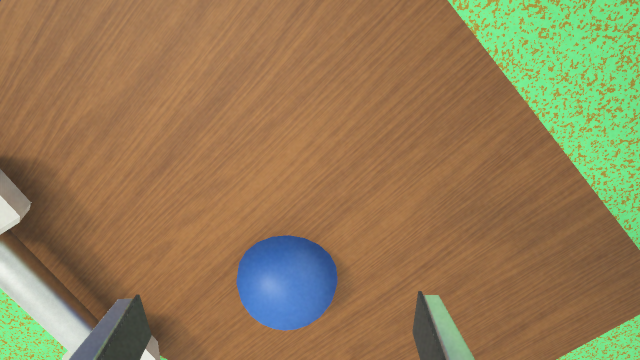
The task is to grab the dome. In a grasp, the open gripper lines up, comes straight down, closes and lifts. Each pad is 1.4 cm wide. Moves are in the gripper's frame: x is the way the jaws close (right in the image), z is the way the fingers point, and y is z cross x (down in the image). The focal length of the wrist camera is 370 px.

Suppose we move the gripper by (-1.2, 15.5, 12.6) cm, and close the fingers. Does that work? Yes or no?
No

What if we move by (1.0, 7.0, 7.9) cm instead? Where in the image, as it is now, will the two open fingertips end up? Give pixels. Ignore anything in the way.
(256, 296) and (384, 295)

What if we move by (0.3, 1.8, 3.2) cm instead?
(204, 280) and (396, 277)

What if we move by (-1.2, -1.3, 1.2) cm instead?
(106, 245) and (361, 242)
